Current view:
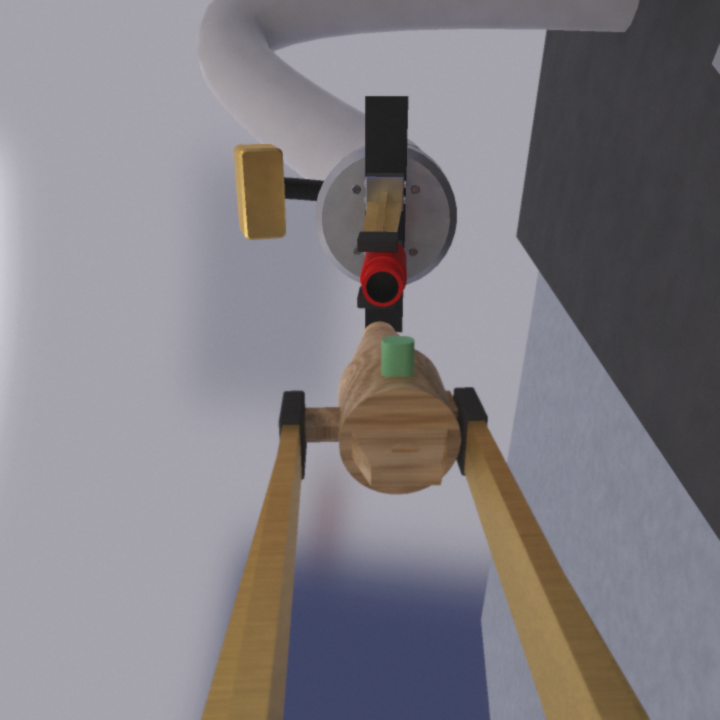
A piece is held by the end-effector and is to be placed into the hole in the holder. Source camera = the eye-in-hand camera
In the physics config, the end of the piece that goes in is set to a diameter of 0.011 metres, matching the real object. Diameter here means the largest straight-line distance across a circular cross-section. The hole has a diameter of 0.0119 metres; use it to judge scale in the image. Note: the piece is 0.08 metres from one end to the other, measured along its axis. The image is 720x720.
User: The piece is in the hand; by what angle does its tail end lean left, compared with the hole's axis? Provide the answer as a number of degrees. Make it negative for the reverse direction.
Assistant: -6

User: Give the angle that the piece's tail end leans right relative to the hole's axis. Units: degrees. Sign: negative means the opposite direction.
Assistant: 6

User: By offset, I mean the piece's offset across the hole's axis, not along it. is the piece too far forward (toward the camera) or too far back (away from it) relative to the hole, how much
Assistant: too far back, 7.7 mm

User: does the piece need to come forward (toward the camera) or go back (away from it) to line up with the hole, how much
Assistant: forward, 7.7 mm
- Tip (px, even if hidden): (379, 336)
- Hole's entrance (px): (382, 287)
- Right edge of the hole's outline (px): (398, 289)
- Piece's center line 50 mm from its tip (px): (393, 408)
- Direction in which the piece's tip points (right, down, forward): [-0.04, -0.39, 0.92]
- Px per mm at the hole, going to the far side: 2.6
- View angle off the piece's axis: 21 degrees
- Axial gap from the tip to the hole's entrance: 0.0299 m
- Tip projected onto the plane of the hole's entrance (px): (382, 307)
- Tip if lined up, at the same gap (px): (379, 314)
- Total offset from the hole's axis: 0.0078 m
